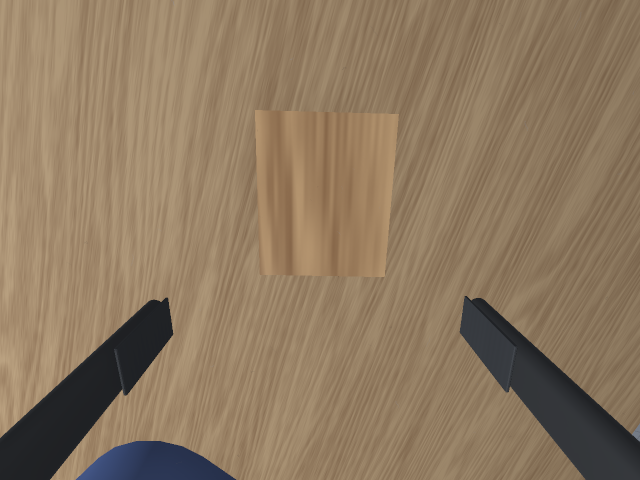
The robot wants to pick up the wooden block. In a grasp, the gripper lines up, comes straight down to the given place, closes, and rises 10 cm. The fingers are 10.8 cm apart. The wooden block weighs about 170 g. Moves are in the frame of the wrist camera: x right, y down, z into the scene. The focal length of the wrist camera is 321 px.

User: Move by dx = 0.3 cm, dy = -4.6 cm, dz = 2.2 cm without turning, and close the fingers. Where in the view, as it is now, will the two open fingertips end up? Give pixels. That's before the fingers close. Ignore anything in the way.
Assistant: (201, 198) and (447, 197)

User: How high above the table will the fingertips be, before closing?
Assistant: 6.7 cm

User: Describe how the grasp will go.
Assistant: It's held firmly, and lifts cleanly.

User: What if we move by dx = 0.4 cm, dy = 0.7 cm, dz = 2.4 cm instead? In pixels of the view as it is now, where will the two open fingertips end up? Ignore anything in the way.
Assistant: (206, 318) and (447, 316)

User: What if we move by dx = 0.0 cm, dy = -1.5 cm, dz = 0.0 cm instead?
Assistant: (171, 276) and (461, 274)
